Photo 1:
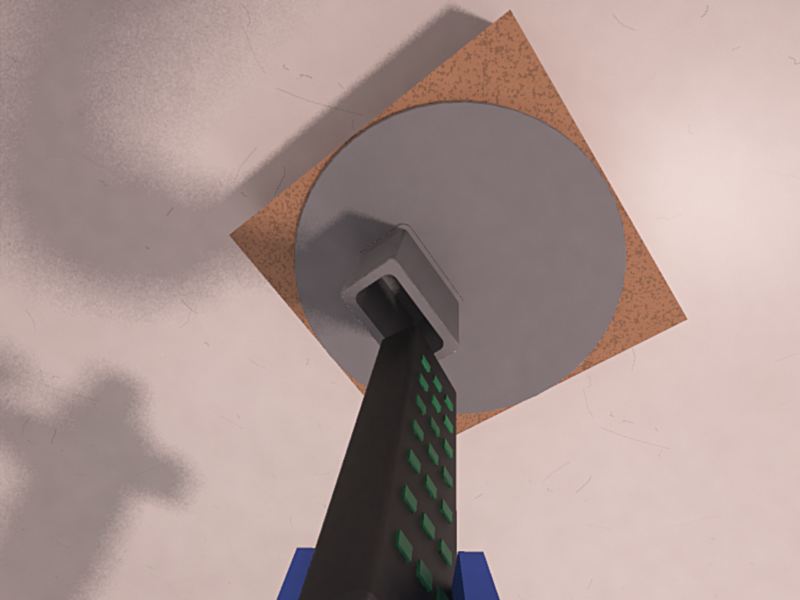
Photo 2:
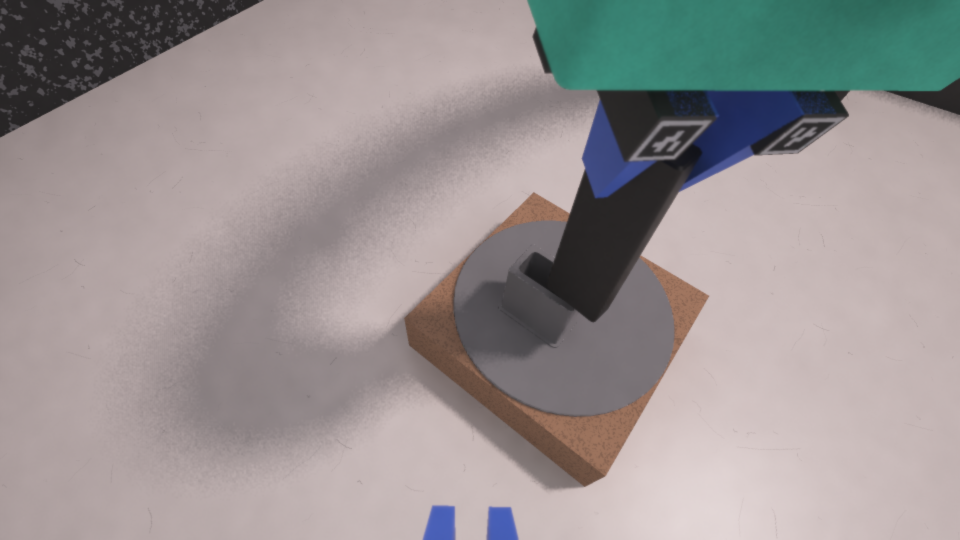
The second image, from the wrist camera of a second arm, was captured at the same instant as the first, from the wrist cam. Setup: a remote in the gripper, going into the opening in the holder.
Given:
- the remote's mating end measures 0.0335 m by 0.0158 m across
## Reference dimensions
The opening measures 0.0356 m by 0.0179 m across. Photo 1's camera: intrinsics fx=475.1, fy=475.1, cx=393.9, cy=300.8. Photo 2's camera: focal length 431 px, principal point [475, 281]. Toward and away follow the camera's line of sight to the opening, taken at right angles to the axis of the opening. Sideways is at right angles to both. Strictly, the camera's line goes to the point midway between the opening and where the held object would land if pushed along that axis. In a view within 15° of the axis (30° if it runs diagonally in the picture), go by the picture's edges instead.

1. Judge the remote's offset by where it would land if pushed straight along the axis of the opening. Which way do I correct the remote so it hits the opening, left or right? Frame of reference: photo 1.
left

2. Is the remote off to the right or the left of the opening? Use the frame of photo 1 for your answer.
It's off to the right.

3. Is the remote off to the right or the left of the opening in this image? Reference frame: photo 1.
The right

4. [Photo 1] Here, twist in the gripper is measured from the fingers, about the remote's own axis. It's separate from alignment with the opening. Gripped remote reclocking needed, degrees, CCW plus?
-31°

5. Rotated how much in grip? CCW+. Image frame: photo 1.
+31°

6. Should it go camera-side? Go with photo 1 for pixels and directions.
Yes.

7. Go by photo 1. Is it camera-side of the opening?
No.

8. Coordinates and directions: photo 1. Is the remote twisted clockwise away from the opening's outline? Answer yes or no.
Yes

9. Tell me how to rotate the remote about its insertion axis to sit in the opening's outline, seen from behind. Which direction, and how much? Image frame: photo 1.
Counterclockwise, 7 degrees

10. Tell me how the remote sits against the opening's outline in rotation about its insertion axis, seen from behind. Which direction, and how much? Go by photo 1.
Clockwise, 7 degrees
